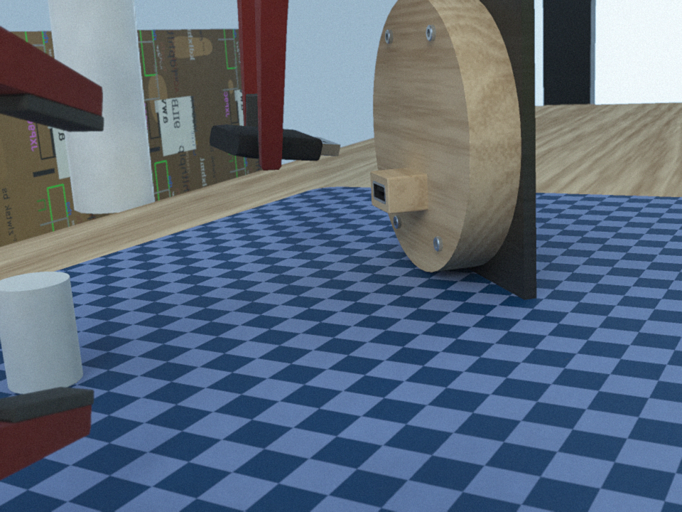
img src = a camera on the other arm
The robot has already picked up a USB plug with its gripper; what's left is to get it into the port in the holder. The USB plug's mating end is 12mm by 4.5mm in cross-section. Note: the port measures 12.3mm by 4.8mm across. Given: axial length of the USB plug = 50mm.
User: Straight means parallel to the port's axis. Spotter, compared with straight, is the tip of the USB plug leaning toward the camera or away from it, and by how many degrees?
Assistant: Away from the camera, 30°
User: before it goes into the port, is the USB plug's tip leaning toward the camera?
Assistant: no
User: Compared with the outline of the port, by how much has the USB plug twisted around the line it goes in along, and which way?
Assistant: Clockwise, 10°.
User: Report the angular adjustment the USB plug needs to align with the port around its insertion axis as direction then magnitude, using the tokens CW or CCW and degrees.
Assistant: CCW 10
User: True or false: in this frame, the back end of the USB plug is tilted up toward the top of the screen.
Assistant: True
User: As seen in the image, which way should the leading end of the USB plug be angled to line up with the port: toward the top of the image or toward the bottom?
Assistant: top
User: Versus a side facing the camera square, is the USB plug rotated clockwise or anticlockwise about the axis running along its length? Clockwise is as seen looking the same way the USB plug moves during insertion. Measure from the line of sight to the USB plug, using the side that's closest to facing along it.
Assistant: clockwise
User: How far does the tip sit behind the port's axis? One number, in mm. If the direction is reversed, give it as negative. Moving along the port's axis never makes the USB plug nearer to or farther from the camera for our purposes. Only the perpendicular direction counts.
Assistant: 32.6
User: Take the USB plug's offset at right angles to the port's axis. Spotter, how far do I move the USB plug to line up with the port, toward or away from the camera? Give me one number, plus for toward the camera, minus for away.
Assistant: +32.6 mm
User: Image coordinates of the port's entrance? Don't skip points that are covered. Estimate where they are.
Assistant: (379, 192)
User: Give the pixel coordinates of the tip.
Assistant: (329, 146)
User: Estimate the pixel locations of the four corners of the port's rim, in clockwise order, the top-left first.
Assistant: (373, 183), (384, 187), (385, 201), (374, 196)
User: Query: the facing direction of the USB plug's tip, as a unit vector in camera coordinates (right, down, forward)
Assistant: [0.71, -0.05, 0.70]
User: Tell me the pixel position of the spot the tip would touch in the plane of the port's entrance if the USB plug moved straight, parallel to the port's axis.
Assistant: (349, 144)
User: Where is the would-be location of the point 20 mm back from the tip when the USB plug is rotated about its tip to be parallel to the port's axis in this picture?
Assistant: (277, 151)
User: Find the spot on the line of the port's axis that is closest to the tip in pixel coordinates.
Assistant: (357, 194)
